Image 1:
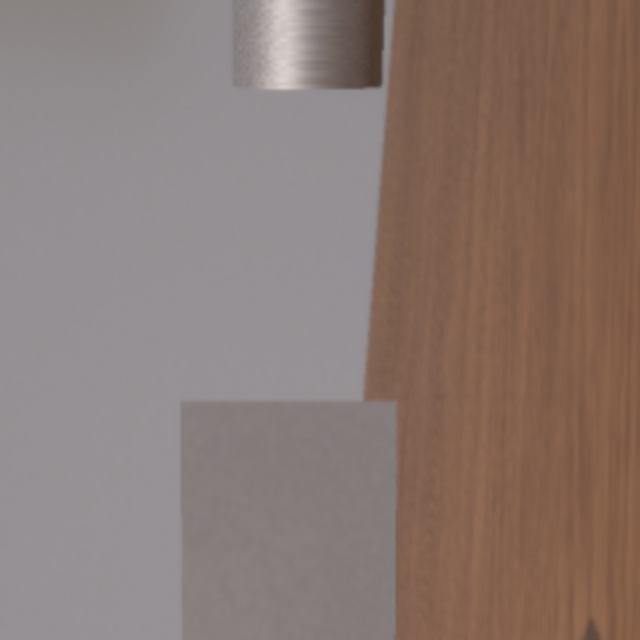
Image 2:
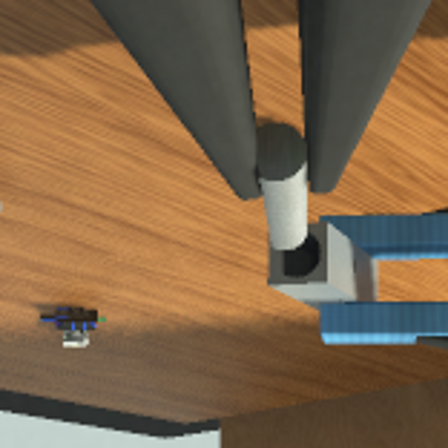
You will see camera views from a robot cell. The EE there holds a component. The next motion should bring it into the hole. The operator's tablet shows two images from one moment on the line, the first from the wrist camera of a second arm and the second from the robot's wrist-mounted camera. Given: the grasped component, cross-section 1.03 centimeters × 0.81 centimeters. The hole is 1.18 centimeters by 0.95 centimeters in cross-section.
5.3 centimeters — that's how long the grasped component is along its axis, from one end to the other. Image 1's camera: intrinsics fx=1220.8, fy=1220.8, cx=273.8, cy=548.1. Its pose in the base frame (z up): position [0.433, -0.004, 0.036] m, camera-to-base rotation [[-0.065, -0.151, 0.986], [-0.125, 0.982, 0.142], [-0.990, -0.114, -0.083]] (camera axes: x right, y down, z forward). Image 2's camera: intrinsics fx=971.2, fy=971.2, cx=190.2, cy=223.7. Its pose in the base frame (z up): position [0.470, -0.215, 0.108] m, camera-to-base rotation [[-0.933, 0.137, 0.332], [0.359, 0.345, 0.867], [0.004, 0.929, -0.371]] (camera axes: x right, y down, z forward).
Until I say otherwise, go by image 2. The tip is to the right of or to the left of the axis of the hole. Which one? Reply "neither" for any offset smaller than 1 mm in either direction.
right
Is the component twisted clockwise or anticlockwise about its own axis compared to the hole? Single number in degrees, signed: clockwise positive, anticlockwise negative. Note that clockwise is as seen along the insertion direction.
-4
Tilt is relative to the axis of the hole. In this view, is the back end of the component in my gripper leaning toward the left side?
No
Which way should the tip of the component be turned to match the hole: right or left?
Right
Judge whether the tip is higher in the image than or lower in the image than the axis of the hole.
higher
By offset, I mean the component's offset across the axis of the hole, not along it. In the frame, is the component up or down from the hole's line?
It's up from the line in the frame.
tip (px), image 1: (307, 86)
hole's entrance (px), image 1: (288, 403)
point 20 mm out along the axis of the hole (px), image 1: (288, 125)
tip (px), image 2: (284, 227)
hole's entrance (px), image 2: (297, 253)
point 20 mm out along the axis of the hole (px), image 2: (269, 235)
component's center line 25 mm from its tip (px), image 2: (280, 196)
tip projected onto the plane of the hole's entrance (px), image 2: (313, 247)
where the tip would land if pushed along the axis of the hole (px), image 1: (306, 402)
